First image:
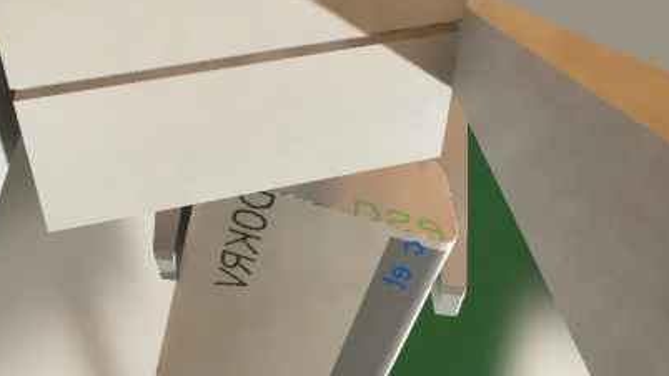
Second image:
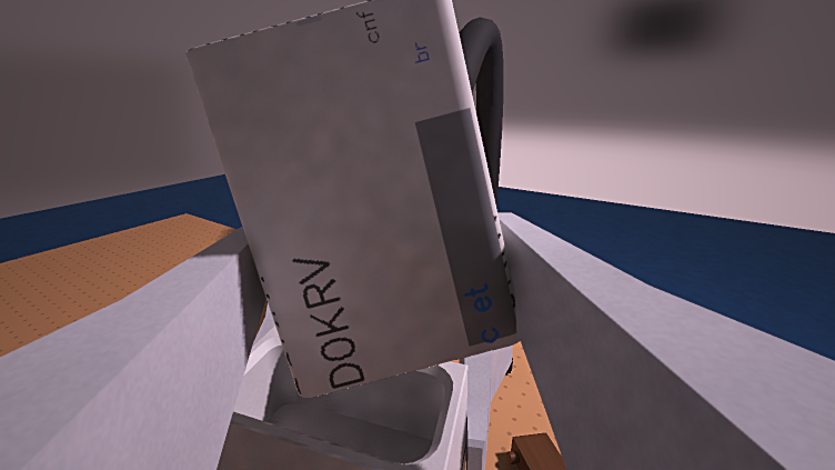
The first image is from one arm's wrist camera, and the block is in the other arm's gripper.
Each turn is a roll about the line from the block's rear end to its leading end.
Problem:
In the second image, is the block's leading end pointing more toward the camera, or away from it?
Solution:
Away

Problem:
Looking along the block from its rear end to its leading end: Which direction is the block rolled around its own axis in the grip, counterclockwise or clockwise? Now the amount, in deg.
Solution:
2° counterclockwise

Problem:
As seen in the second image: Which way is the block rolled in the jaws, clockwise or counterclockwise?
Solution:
Counterclockwise

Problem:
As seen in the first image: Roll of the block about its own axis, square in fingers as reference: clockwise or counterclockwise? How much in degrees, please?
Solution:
2° clockwise

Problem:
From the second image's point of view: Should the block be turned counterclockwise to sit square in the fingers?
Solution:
No
